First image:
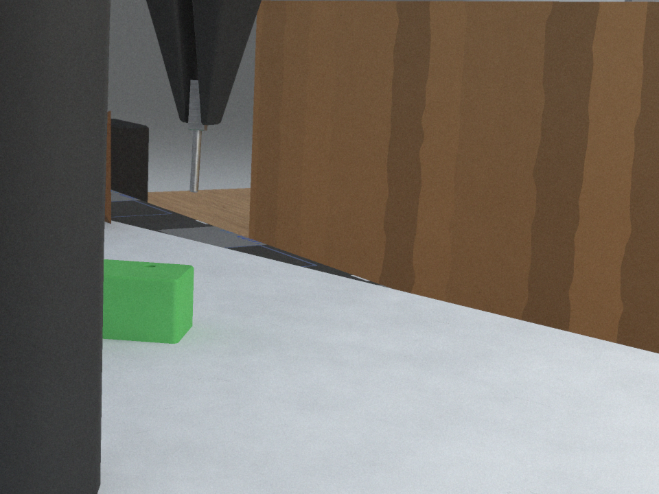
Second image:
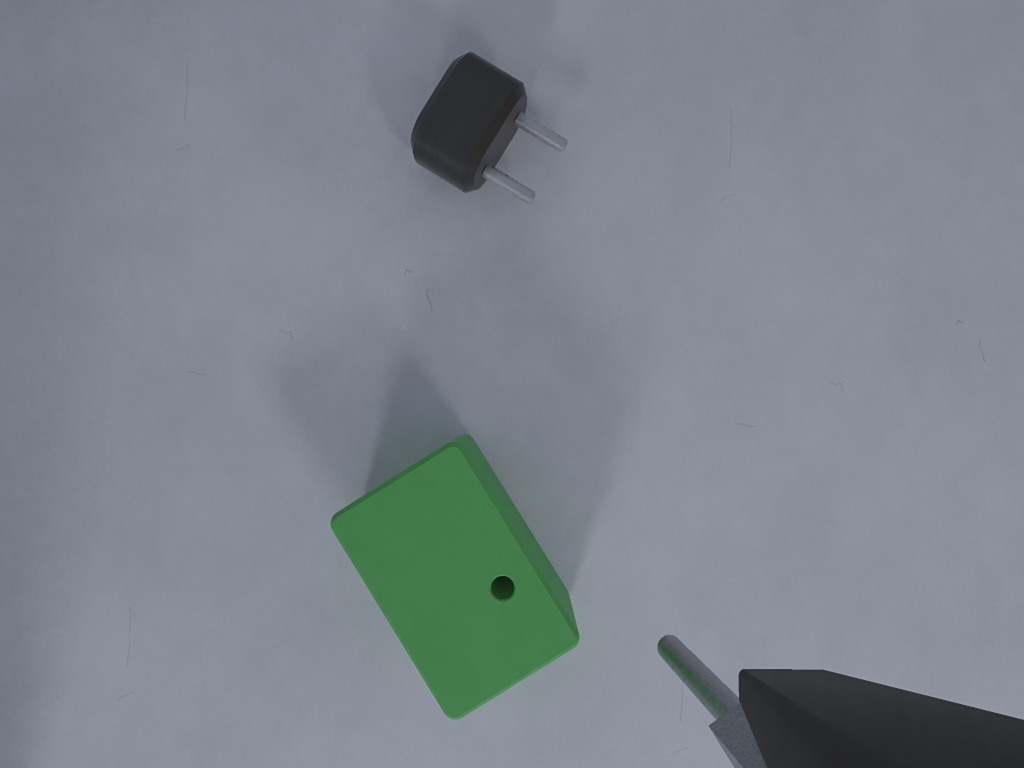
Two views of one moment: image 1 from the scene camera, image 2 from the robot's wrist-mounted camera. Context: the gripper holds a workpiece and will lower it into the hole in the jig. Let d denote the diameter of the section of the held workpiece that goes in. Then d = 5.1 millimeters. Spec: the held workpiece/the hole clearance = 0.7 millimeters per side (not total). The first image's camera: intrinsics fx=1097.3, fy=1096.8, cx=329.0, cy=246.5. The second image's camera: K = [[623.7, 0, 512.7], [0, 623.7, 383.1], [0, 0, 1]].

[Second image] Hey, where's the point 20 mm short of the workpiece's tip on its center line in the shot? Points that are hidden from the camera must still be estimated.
(706, 686)
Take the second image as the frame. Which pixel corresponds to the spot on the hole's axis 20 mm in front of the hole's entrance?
(500, 614)
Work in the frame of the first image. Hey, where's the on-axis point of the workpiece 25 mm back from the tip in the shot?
(196, 149)
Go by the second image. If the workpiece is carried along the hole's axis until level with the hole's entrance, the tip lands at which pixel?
(633, 587)
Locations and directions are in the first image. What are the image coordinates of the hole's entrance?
(149, 265)
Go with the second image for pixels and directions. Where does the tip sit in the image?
(668, 646)
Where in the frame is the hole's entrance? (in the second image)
(502, 588)
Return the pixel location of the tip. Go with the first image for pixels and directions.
(193, 192)
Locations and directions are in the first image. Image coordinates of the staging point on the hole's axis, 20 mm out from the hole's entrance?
(150, 231)
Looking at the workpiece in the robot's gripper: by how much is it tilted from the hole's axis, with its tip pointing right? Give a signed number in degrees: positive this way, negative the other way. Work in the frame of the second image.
-6.0
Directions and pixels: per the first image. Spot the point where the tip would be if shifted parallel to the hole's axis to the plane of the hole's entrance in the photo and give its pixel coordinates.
(192, 257)
